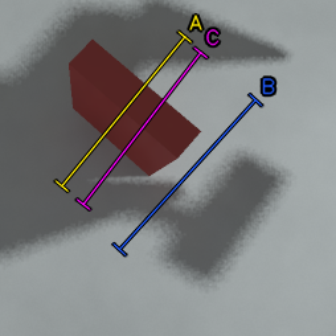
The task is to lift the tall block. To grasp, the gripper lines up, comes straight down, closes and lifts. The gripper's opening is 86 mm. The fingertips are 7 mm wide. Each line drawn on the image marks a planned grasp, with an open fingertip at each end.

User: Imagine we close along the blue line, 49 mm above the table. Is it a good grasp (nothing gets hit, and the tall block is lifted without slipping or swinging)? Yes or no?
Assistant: No
